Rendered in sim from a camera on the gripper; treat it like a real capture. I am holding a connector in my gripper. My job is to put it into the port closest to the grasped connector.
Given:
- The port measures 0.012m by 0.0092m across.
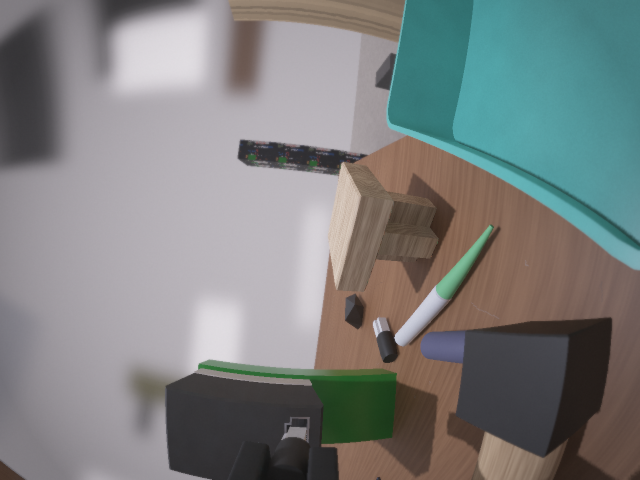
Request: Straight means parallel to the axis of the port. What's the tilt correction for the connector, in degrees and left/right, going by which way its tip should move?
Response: 8.9° left
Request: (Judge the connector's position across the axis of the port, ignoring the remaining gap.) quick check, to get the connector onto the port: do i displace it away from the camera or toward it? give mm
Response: away from the camera, 1.1 mm
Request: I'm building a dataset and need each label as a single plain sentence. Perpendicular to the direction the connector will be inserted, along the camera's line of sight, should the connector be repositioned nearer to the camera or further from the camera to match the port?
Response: It should be repositioned further from the camera.
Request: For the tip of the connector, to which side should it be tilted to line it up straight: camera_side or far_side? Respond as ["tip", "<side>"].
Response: ["tip", "camera_side"]
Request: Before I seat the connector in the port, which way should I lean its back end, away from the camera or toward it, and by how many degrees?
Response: Away from the camera, by 5.0 degrees.
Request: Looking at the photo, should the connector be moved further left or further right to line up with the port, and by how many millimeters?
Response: Further right, 1.2 mm
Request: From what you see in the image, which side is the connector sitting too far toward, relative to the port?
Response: The left
